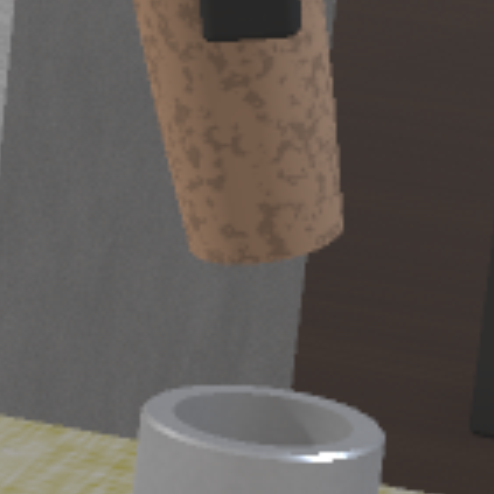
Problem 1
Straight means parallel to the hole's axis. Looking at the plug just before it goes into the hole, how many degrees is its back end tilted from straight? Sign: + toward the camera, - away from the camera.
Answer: +6°

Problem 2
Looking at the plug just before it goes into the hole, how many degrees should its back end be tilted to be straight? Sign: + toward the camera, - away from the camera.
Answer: -6°

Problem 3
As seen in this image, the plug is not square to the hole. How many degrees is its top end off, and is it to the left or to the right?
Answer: 14 degrees, to the left

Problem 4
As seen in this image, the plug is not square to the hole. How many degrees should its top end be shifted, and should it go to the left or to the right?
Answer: 14 degrees, to the right

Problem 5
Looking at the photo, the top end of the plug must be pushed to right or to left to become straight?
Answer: right

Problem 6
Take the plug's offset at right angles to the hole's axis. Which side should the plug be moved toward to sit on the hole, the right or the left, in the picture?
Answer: right

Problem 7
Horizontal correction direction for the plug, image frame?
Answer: right

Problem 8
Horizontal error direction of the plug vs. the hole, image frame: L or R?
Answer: L
